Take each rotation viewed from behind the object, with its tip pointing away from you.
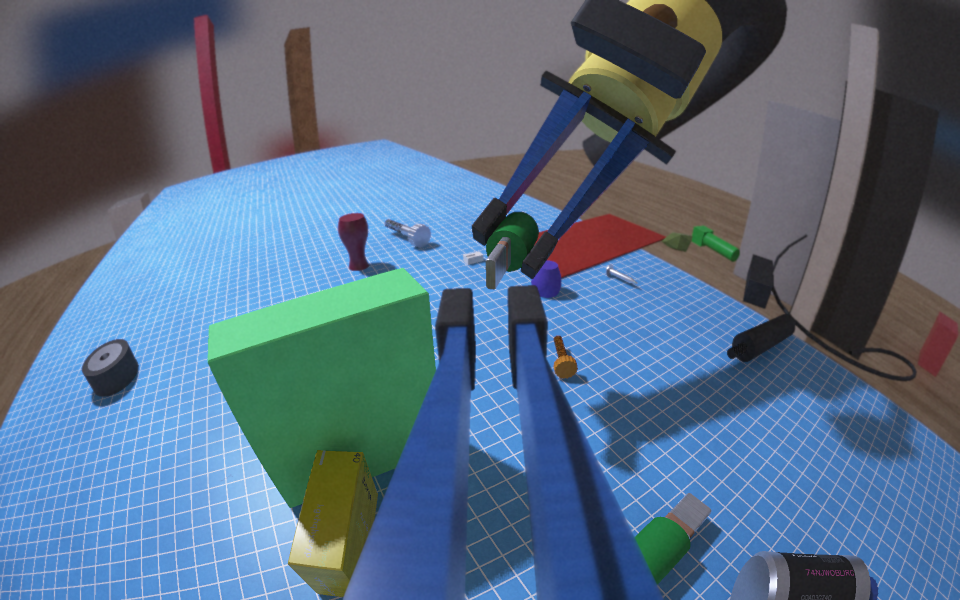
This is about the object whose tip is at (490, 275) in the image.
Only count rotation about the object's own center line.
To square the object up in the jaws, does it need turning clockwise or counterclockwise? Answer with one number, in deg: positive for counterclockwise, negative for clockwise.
25.8
